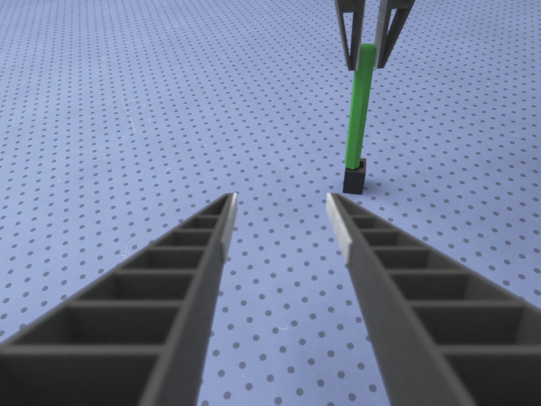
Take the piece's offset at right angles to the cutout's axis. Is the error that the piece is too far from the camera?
No
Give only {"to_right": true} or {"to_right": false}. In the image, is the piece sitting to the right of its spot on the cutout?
{"to_right": false}
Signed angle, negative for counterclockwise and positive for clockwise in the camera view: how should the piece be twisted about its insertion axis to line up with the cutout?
14°
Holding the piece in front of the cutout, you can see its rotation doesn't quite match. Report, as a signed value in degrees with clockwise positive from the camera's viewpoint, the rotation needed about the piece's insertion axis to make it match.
+14 degrees
